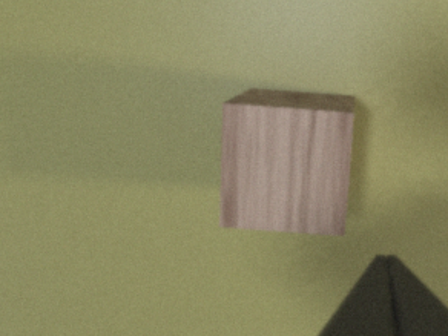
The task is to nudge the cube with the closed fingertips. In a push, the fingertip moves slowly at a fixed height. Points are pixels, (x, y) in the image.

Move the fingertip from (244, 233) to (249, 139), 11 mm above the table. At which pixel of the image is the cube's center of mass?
(293, 155)

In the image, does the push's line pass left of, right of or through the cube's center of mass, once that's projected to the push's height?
Left of it

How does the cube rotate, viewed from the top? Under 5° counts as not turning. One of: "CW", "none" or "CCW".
CW
